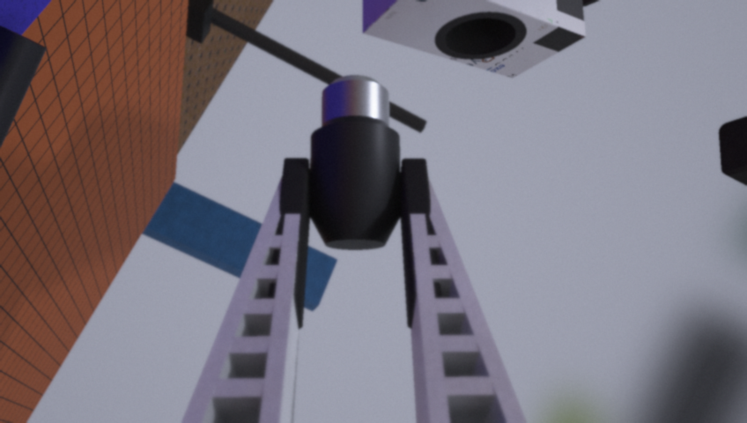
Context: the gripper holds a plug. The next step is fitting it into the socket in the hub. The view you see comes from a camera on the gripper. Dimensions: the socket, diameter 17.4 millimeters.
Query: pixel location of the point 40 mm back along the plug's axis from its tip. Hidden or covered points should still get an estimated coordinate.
[355, 242]
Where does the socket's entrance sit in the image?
[480, 37]
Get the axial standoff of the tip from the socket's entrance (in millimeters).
10.9 mm
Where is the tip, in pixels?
[355, 85]
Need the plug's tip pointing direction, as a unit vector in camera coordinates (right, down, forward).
[-0.01, -0.98, 0.22]
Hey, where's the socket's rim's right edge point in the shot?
[515, 35]
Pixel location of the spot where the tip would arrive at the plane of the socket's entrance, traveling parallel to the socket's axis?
[355, 46]
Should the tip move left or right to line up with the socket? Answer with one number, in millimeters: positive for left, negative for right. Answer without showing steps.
-31.3
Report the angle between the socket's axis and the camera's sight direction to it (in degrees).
61 degrees
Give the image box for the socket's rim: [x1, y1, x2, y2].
[444, 18, 515, 54]
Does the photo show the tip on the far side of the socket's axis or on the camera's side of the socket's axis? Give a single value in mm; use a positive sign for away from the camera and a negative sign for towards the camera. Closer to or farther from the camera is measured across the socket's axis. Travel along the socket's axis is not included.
1.3
